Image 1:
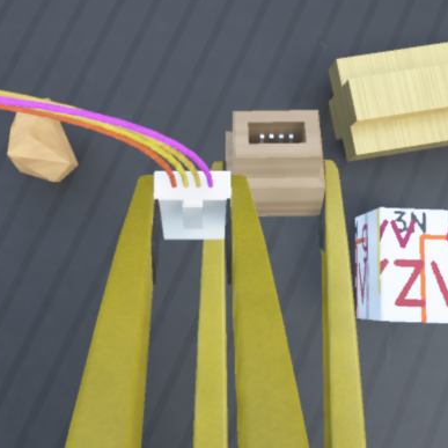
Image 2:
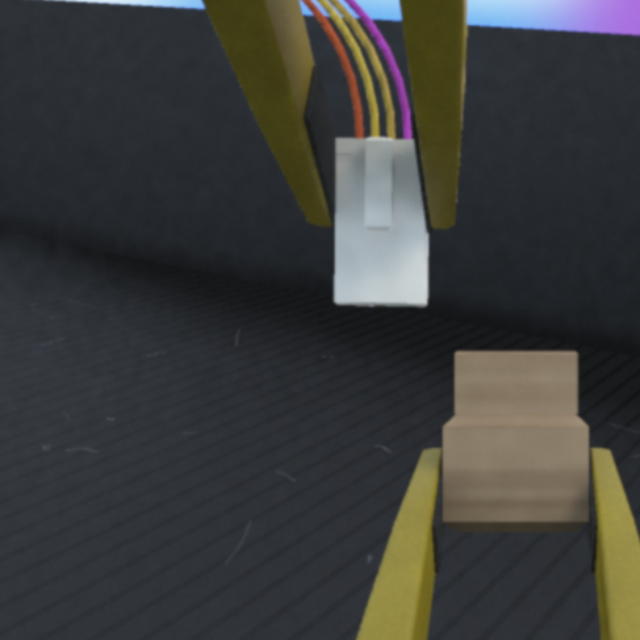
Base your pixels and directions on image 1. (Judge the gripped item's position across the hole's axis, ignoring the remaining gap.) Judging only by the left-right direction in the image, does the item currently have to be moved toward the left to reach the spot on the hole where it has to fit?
No
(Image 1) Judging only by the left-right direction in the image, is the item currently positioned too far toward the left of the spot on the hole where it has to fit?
Yes
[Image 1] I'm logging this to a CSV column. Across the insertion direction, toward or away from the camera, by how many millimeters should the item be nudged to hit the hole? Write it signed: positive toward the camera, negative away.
-23.9
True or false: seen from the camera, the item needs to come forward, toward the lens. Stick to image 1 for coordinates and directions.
False
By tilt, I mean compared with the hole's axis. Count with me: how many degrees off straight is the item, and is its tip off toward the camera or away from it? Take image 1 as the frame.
5 degrees, away from the camera.
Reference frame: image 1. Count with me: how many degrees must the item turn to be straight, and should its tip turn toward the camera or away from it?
5 degrees, toward the camera.
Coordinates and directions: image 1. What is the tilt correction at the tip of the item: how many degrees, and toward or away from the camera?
5° toward the camera
